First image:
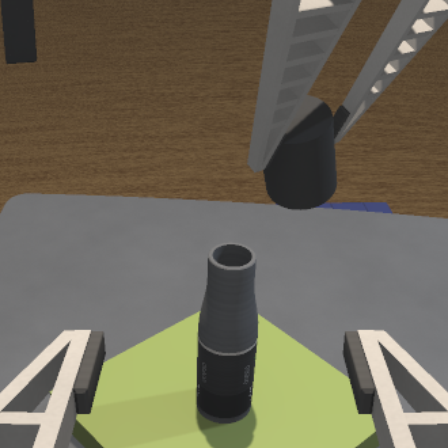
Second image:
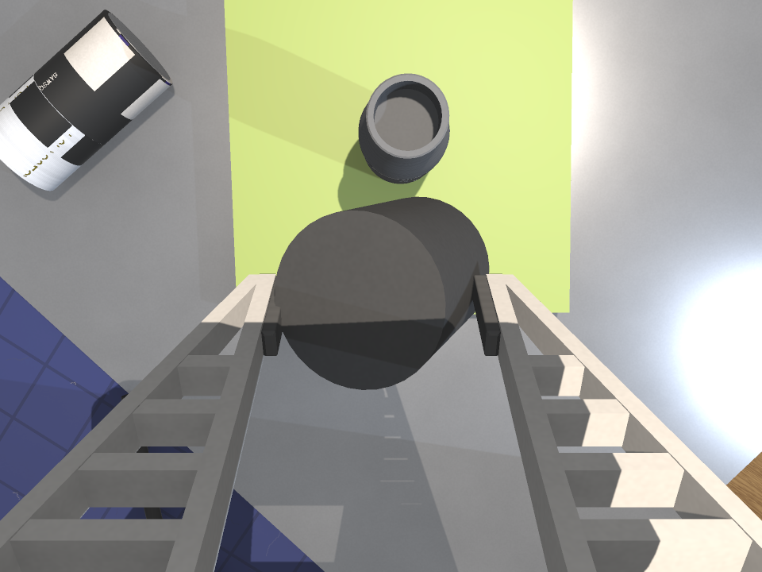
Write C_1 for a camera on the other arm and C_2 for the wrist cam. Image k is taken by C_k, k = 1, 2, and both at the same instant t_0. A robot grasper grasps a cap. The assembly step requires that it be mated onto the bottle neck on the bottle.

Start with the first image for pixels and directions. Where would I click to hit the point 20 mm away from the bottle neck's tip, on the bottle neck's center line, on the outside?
(234, 214)
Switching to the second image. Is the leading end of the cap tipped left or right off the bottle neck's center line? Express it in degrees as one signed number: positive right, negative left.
19
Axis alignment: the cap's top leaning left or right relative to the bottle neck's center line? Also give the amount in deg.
19 deg left
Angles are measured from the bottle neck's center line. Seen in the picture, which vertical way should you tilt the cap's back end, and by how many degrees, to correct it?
Up, 4°
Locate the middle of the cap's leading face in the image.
(419, 267)
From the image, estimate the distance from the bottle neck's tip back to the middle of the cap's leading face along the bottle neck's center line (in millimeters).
48
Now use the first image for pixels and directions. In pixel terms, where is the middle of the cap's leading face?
(301, 184)
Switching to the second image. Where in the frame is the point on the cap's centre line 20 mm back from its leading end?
(383, 287)
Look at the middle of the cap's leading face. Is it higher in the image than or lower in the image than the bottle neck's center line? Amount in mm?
33 mm lower
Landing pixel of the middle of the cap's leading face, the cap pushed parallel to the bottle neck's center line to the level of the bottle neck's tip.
(410, 250)
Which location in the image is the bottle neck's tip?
(407, 116)
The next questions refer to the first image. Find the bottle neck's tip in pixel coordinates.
(232, 255)
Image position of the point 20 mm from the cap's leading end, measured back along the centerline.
(296, 143)
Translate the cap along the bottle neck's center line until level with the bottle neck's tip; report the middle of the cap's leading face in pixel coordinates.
(288, 292)
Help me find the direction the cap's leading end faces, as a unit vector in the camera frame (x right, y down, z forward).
[0.16, 0.54, 0.83]
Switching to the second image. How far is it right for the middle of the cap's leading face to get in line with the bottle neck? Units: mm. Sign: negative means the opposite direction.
-1
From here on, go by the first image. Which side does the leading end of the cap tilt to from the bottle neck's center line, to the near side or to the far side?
Far side
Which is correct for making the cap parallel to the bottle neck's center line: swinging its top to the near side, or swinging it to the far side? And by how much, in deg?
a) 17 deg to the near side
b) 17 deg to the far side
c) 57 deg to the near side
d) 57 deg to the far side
b
